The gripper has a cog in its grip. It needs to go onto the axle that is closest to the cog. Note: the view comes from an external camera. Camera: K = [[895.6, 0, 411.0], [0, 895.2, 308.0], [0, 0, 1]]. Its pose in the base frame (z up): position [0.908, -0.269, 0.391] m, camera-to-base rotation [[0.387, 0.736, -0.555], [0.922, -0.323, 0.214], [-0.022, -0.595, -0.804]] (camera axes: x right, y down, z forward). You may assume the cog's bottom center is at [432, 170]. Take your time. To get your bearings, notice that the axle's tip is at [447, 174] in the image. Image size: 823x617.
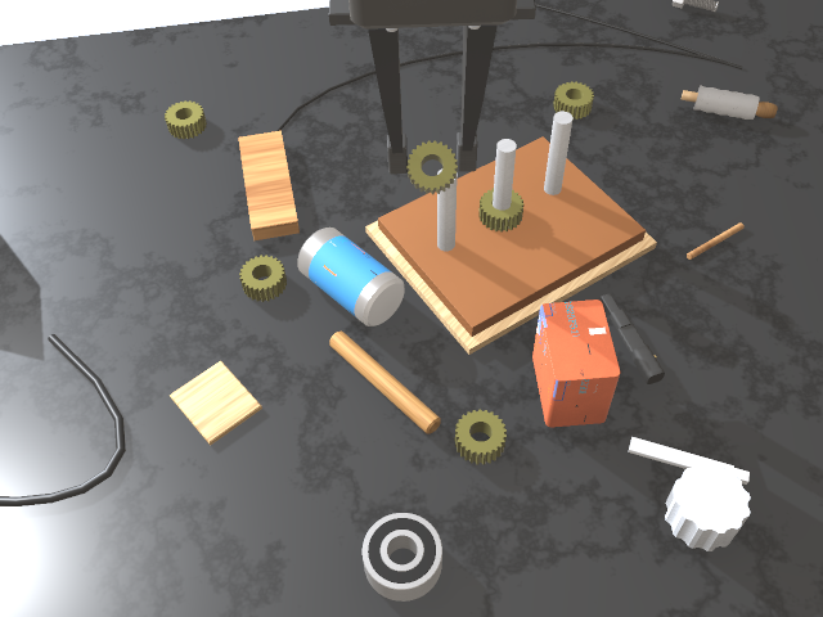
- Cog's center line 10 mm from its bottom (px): [432, 165]
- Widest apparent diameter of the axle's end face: 20 px
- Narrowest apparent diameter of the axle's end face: 14 px
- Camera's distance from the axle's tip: 47.6 cm
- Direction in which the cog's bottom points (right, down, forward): [0.05, 0.08, 1.00]
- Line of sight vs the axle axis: 45°
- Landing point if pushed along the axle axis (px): [432, 179]
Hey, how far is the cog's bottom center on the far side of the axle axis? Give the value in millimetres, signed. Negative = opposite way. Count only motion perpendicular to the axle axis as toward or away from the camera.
-3.7
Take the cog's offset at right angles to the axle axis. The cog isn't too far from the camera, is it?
No, it isn't.
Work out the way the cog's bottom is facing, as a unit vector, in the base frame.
[-0.47, 0.23, -0.85]
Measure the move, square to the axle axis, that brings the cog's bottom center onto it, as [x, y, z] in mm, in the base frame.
[-0.3, 8.4, 0.0]
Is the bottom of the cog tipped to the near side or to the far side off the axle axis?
Far side
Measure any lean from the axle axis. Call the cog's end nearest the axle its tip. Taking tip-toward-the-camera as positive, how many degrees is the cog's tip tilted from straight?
-32 degrees
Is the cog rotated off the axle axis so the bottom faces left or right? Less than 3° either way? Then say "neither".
neither
